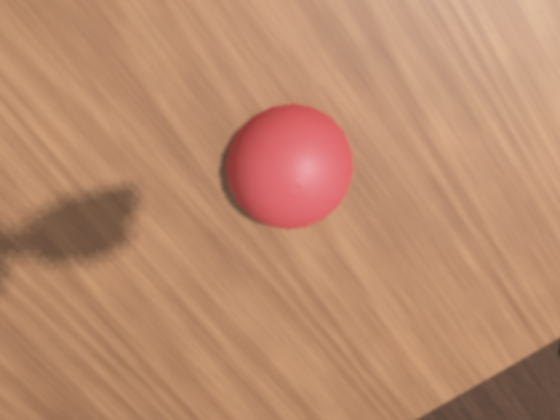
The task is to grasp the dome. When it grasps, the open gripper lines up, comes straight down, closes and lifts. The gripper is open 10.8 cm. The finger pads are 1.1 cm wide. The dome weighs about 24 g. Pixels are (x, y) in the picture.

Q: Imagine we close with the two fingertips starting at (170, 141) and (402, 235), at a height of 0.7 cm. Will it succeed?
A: Yes.
